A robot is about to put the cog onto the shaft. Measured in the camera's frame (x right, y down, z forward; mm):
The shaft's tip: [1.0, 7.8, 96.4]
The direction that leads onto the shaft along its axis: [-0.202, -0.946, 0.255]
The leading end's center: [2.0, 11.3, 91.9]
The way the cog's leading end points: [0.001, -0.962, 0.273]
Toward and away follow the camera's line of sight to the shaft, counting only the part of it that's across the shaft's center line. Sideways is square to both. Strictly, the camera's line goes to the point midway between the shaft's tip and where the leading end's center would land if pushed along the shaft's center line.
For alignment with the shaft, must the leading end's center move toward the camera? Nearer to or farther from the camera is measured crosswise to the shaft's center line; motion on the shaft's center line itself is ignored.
no
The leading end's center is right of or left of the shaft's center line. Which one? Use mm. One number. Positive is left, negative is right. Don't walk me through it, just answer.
0
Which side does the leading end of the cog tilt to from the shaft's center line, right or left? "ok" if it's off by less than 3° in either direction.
right
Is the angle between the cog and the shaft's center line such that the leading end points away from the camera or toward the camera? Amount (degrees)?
1° away
